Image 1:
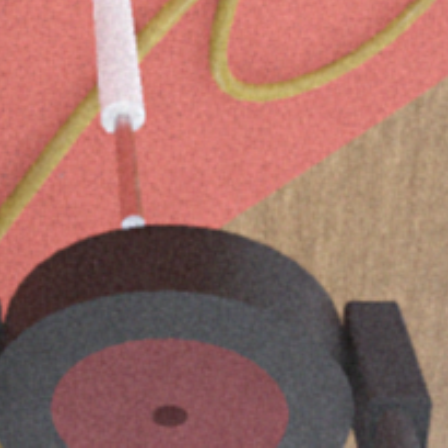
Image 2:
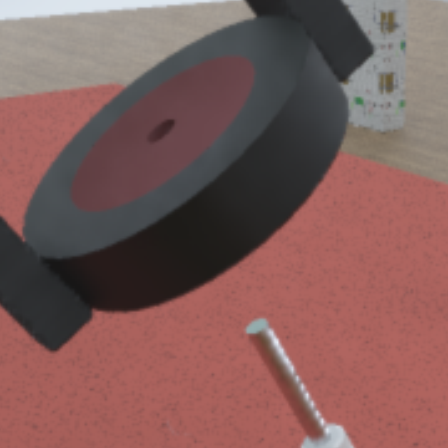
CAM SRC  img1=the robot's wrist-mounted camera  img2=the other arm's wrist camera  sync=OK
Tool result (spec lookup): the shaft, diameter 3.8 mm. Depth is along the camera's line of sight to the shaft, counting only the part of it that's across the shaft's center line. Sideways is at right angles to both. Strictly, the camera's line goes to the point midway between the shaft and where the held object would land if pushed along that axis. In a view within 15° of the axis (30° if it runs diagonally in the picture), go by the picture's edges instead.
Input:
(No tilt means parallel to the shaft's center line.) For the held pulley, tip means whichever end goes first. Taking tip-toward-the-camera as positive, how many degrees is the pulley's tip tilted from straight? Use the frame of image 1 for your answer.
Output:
-2 degrees

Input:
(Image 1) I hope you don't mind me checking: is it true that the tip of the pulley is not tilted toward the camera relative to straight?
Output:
Yes

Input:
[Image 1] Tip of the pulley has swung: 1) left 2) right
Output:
2

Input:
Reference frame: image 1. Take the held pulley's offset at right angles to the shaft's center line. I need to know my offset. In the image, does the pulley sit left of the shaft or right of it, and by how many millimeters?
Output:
Right of it, 4.2 mm
